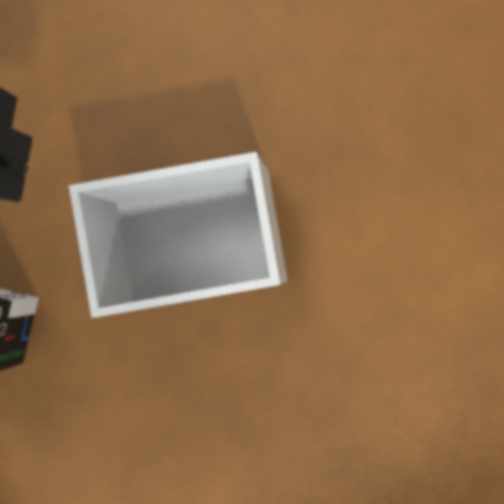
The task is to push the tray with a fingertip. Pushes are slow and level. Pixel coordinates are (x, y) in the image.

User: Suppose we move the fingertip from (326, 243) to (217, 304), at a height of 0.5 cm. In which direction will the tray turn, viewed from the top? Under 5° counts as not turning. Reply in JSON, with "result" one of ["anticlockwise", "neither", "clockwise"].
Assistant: {"result": "clockwise"}
